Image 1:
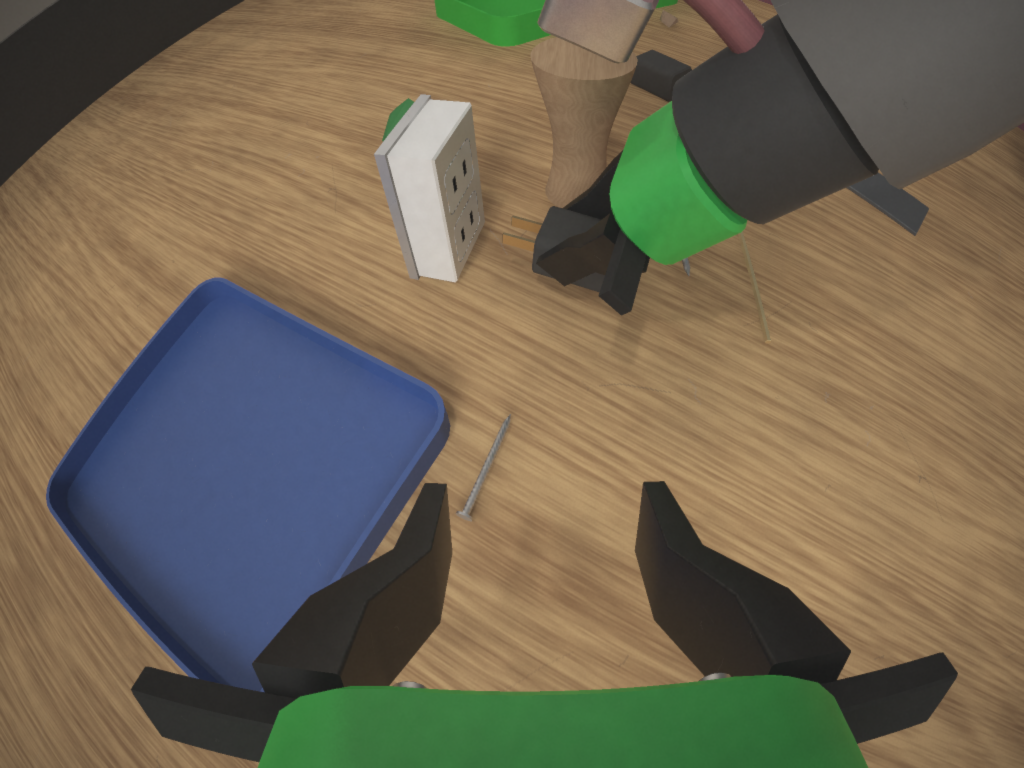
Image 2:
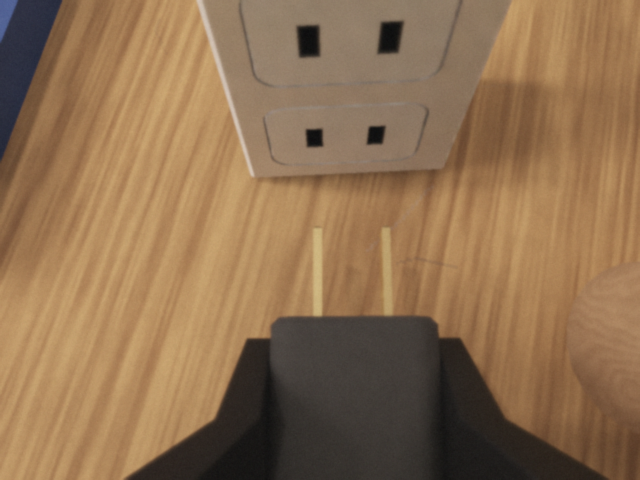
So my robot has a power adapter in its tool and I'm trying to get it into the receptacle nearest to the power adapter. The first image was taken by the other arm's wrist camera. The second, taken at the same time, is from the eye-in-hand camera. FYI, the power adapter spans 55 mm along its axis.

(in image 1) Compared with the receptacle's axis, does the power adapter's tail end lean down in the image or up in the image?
Down
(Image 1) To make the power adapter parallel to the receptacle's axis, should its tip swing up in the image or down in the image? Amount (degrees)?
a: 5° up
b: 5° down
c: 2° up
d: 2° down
b
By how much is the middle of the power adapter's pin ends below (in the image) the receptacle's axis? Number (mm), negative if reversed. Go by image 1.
-1.9
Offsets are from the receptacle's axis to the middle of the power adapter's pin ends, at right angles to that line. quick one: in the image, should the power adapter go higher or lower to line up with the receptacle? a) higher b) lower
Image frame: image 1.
b
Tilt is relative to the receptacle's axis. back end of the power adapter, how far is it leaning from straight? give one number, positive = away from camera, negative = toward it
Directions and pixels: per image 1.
+2°
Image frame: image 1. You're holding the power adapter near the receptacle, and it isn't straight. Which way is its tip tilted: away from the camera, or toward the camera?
toward
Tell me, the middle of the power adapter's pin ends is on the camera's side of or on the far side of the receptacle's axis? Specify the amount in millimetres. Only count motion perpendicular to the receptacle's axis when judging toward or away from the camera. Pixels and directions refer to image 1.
Camera's side, 2.1 mm
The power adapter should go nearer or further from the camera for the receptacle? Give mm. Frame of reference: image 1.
Further, 2.1 mm.
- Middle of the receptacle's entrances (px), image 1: (467, 226)
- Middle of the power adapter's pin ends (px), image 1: (507, 228)
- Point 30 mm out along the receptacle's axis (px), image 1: (524, 235)
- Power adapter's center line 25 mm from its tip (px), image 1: (556, 242)
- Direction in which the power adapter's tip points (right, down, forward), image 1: [-0.94, -0.31, 0.12]
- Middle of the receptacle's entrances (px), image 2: (345, 136)
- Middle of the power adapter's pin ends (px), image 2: (351, 229)
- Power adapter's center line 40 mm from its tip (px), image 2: (354, 450)
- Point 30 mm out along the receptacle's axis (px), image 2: (353, 278)
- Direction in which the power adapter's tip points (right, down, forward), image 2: [0.00, -0.97, 0.24]
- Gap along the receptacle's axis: 21.2 mm
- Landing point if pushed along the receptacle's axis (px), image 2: (345, 130)
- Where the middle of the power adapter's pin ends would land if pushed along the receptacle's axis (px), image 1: (466, 222)
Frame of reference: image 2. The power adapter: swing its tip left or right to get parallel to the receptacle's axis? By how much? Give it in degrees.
Left, 3°
